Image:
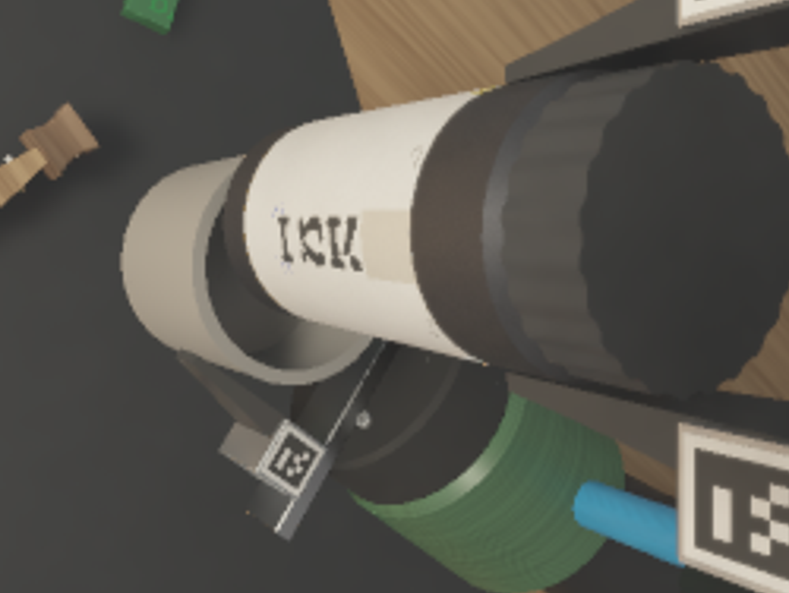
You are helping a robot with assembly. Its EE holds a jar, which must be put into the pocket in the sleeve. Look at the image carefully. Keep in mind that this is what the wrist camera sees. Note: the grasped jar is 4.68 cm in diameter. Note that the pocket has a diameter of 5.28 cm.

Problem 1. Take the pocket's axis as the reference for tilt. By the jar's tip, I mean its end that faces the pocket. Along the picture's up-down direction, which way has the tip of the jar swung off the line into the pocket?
Upward
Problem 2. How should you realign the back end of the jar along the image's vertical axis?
Tilt it up
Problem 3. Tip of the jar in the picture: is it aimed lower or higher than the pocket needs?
higher
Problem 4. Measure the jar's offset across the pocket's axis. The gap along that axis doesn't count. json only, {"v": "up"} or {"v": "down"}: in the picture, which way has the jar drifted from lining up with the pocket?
{"v": "up"}
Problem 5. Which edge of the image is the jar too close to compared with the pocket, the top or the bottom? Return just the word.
top
